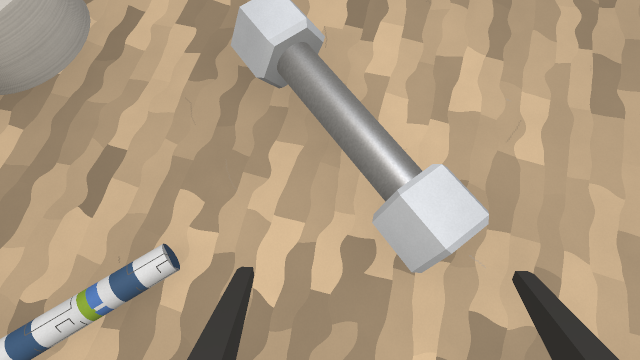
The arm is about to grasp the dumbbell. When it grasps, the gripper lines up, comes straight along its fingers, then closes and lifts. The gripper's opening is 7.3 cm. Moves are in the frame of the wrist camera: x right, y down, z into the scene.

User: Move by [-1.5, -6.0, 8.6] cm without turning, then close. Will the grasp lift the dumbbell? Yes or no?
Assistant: No

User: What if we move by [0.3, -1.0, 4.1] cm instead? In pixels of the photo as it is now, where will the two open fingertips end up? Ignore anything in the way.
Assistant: [280, 218] and [462, 220]

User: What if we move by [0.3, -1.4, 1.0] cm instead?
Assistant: [268, 217] and [504, 220]

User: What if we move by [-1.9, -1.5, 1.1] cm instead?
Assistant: [201, 214] and [433, 217]

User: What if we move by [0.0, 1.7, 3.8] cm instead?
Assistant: [272, 289] and [458, 292]

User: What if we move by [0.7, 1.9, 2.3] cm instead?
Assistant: [286, 308] and [496, 312]

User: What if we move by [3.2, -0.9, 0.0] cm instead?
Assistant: [364, 239] and [626, 242]
